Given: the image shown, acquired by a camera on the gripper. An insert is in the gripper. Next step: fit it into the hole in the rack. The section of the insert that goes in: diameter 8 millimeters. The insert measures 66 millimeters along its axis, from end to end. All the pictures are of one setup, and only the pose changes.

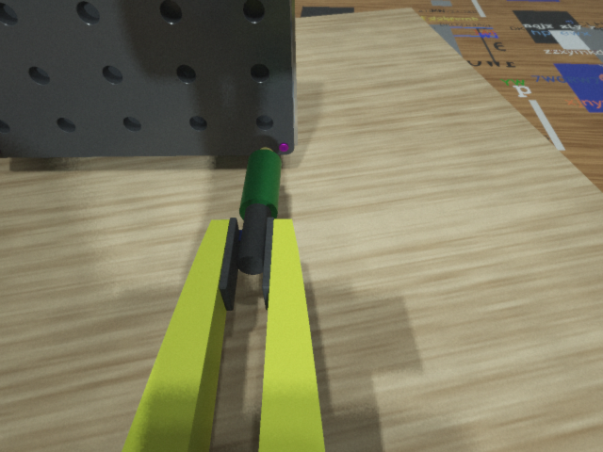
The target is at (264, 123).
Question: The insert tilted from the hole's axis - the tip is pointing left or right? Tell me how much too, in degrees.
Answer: right, 1 deg

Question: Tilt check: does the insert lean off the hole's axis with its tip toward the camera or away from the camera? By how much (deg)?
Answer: away, 3 deg

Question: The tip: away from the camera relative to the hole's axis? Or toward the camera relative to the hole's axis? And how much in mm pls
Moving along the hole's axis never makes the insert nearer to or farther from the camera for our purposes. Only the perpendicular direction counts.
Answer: away, 2 mm

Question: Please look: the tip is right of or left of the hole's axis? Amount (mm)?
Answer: right, 2 mm
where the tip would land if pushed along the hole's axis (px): (268, 127)

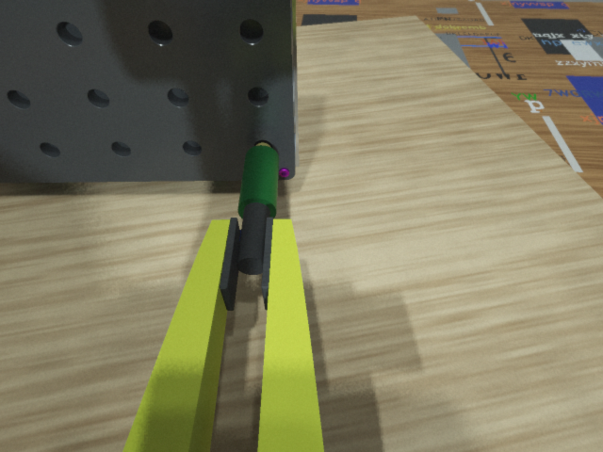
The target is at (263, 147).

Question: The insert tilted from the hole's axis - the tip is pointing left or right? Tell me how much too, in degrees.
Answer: 0 deg

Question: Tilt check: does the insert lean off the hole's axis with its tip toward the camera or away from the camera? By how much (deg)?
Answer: 0 deg

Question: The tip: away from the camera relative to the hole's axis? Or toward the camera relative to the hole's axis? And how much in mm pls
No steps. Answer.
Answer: 0 mm

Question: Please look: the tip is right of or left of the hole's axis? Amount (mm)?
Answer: 0 mm
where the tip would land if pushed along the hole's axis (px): (263, 147)

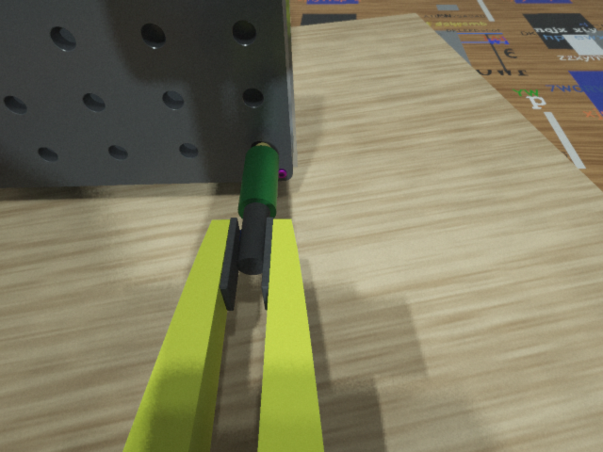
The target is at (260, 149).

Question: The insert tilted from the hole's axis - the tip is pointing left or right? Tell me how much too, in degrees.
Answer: 0 deg

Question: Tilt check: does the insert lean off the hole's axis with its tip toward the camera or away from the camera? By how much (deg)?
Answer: 0 deg

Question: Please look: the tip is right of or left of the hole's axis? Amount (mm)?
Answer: right, 1 mm
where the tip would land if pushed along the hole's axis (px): (263, 149)

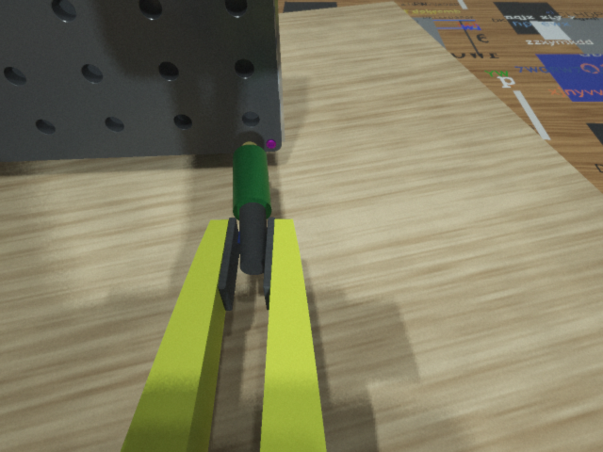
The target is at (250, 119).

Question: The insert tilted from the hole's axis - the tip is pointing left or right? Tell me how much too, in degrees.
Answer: left, 4 deg

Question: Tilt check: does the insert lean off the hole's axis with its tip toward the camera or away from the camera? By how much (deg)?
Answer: 0 deg

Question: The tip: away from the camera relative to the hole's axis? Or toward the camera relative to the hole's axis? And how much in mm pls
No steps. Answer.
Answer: away, 2 mm

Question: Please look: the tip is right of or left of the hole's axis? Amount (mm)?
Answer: 0 mm
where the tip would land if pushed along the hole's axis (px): (251, 122)

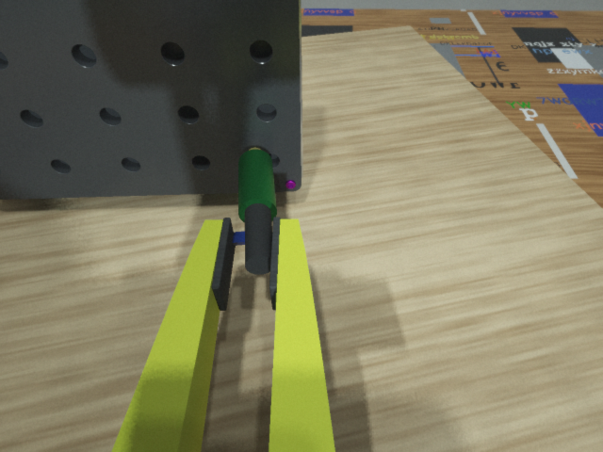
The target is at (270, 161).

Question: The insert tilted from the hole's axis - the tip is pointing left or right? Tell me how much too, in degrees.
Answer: left, 4 deg

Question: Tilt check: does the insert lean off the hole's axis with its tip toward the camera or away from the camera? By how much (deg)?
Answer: away, 3 deg

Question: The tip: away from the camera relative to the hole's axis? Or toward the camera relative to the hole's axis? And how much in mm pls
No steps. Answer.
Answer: toward, 4 mm

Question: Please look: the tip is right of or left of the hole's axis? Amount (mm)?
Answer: left, 7 mm
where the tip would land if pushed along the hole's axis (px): (255, 153)

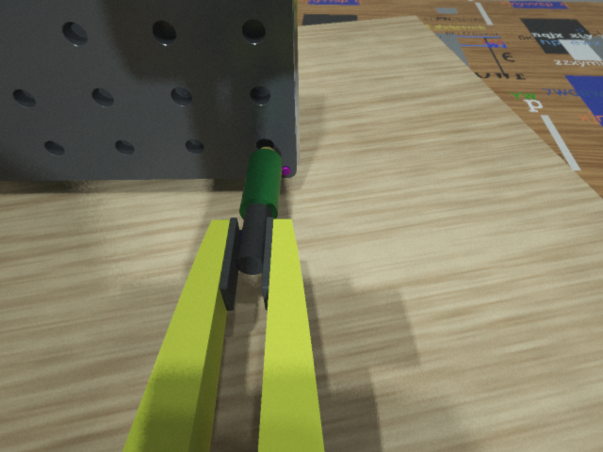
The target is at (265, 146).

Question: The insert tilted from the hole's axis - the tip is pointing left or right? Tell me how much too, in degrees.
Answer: right, 2 deg

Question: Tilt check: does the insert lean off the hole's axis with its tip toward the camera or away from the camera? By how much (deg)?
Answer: away, 2 deg

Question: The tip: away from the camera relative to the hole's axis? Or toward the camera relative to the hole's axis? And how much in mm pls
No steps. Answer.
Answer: away, 1 mm

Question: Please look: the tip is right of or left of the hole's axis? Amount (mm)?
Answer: right, 1 mm
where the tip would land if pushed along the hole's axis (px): (267, 148)

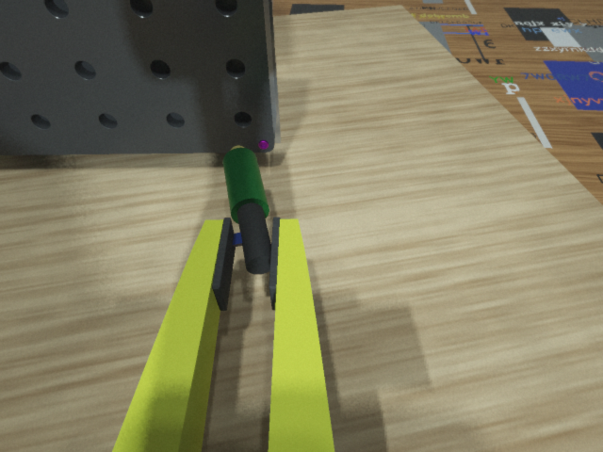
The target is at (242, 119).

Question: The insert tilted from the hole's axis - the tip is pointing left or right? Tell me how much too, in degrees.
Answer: left, 12 deg

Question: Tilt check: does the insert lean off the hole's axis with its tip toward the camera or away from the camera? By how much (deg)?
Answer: away, 4 deg

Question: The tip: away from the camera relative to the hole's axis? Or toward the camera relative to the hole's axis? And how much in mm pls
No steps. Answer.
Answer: away, 4 mm
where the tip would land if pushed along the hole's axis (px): (242, 126)

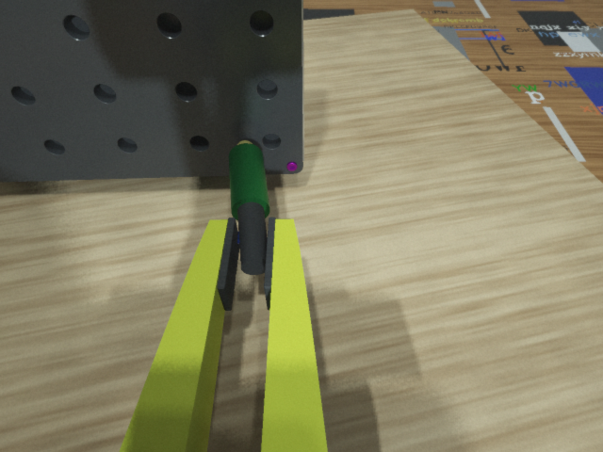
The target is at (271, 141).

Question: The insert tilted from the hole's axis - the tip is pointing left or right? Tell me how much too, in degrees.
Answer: left, 7 deg

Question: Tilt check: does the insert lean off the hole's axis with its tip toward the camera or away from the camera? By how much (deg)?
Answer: toward, 1 deg

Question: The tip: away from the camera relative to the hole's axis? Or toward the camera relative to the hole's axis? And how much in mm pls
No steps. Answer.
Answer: away, 2 mm

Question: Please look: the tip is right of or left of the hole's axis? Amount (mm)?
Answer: left, 12 mm
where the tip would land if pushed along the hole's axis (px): (245, 143)
